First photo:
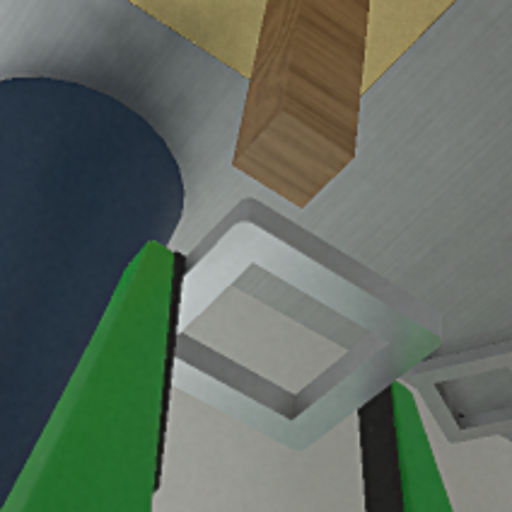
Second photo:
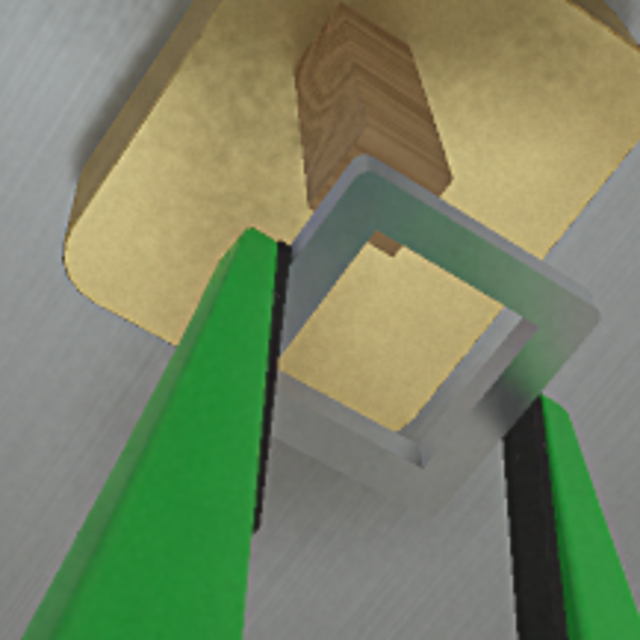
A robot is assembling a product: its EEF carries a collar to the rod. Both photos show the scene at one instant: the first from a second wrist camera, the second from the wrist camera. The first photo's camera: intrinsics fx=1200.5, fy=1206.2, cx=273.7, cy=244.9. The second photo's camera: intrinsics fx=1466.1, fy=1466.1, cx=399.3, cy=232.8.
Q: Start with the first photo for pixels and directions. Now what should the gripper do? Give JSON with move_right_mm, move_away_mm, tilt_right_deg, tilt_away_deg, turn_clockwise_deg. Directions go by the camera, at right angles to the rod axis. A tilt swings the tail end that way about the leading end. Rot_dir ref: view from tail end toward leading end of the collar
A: {"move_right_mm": -1.2, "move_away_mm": 1.0, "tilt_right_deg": 0, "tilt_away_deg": 0, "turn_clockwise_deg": 0}
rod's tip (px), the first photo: (292, 161)
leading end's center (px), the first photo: (277, 320)
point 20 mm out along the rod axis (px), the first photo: (277, 258)
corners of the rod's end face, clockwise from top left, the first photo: (282, 110), (354, 157), (301, 208), (231, 165)
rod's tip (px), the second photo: (381, 193)
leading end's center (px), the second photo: (396, 332)
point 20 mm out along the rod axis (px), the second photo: (397, 271)
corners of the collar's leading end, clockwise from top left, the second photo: (360, 147), (596, 293), (428, 495), (195, 372)
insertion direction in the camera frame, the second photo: [-0.10, -0.44, 0.89]
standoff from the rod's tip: 32 mm
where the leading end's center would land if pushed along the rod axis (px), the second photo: (370, 200)
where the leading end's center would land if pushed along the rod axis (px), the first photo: (301, 157)

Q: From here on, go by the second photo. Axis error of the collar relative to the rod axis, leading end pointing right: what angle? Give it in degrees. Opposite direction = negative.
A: 0
